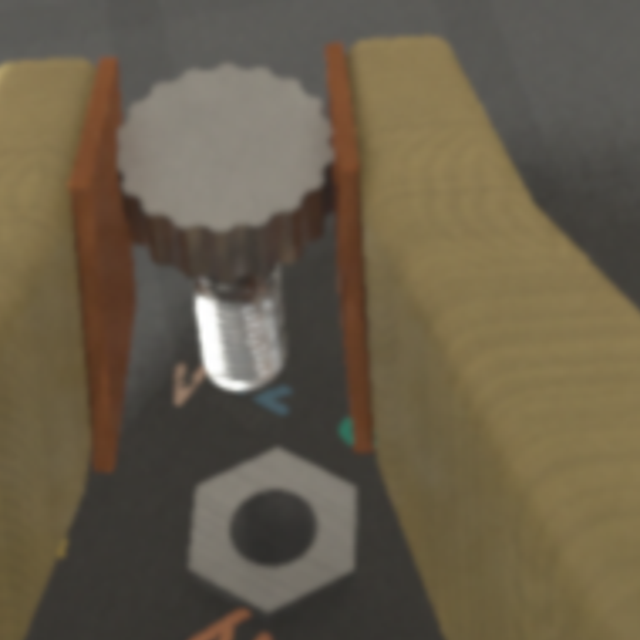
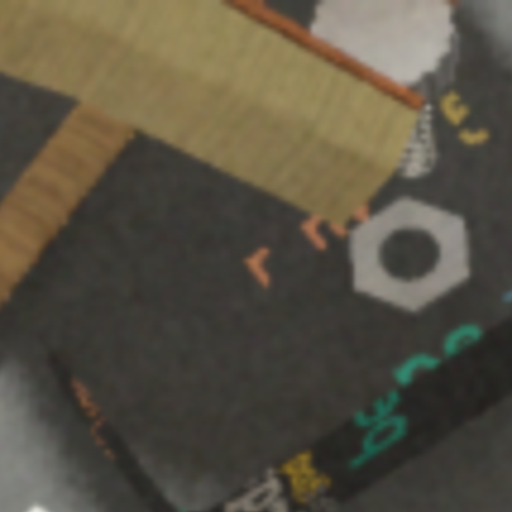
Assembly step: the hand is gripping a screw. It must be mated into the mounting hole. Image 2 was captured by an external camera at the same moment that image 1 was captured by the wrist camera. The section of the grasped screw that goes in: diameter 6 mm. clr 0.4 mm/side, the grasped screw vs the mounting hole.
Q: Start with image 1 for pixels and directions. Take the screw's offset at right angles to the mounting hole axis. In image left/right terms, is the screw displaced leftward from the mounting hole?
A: Yes
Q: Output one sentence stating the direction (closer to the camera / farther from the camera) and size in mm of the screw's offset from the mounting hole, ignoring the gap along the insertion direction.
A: The screw is 2 mm farther from the camera.
